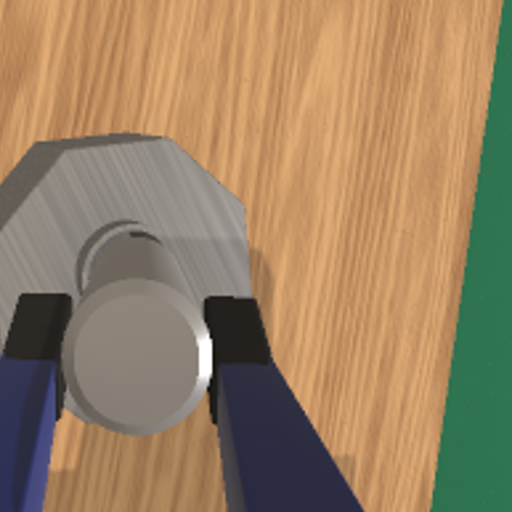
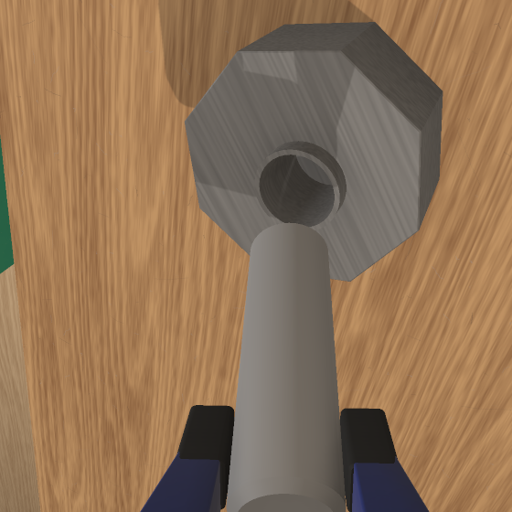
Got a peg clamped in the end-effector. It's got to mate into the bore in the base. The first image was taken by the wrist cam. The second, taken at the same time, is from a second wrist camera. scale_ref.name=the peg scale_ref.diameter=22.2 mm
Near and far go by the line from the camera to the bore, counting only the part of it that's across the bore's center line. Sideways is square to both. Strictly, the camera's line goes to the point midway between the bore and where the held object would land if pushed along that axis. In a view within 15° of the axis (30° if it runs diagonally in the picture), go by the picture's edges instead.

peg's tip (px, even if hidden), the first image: (137, 282)
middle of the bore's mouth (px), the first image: (131, 275)
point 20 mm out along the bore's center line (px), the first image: (157, 292)
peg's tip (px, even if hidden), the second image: (289, 250)
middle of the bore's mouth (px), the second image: (296, 192)
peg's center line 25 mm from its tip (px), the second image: (288, 311)
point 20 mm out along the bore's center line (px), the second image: (272, 221)
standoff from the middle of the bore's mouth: 26.2 mm
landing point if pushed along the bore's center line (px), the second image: (318, 209)
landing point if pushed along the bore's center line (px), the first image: (105, 260)
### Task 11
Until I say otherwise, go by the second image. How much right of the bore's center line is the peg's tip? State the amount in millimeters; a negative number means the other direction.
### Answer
9.1
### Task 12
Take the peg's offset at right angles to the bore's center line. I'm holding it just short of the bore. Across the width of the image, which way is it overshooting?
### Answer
To the right.
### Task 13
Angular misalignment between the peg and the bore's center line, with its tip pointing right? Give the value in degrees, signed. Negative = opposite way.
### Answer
-21
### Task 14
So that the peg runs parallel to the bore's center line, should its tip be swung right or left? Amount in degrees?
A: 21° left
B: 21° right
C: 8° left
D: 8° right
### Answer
B
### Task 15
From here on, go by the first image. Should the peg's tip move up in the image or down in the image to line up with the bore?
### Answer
down
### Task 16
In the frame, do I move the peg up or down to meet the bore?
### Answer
down
